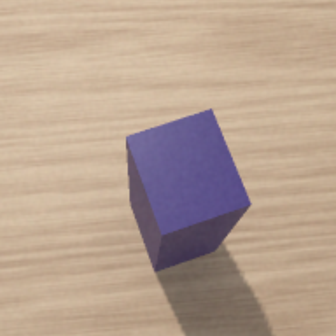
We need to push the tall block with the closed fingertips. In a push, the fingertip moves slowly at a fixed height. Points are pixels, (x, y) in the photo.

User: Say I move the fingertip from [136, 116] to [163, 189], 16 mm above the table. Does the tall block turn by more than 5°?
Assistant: No.

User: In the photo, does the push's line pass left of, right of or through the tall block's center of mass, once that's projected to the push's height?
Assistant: Through it

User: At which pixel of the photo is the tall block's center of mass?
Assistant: [178, 204]

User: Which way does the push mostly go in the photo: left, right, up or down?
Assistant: down
